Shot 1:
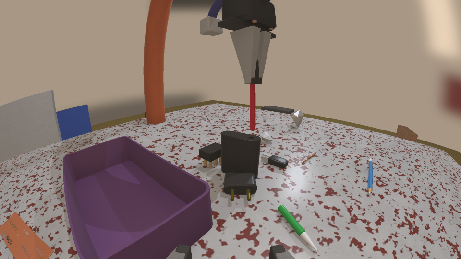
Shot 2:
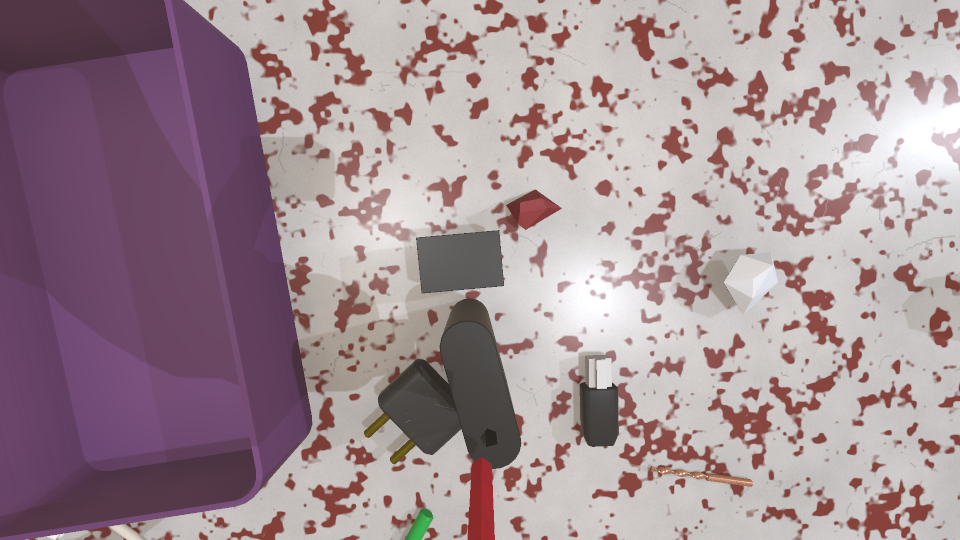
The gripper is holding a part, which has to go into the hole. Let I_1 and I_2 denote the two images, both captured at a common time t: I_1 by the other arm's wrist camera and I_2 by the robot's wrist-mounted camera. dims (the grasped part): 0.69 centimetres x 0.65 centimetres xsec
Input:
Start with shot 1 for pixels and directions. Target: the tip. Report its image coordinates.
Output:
(252, 130)
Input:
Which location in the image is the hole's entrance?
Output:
(251, 137)
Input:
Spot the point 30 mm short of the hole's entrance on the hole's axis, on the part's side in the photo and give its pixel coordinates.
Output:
(252, 115)
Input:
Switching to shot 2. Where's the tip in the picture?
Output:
(481, 466)
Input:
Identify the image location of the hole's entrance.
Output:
(489, 438)
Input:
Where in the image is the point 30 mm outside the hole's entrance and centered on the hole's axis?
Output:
(494, 487)
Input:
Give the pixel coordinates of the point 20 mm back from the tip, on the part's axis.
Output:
(481, 503)
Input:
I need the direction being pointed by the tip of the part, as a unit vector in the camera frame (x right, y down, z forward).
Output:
[0.01, -0.03, 1.00]
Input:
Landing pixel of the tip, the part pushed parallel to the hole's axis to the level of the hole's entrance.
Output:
(481, 448)
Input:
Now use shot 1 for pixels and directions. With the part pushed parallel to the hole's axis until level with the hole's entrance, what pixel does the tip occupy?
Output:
(252, 139)
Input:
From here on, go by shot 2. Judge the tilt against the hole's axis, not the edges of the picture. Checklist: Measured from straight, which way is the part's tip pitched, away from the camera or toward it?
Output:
The tip is pitched 2.0° away from the camera.
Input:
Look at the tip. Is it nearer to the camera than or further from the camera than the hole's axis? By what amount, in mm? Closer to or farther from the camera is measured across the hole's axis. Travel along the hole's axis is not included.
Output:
4 mm further
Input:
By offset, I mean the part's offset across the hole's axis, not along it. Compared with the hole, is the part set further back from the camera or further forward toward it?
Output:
Further back
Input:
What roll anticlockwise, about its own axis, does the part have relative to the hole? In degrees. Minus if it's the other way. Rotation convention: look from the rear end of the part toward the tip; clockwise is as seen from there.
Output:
-15.2
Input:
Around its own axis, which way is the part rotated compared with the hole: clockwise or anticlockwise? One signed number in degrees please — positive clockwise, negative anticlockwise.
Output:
15.2
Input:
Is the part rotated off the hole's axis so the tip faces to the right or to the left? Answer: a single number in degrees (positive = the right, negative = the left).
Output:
1.4
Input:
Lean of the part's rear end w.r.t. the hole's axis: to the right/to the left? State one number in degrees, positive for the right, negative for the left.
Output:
-1.4
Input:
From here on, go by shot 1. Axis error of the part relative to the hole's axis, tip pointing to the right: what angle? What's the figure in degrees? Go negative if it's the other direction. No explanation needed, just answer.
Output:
2.4
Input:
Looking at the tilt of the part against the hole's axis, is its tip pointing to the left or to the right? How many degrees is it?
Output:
2.4° right
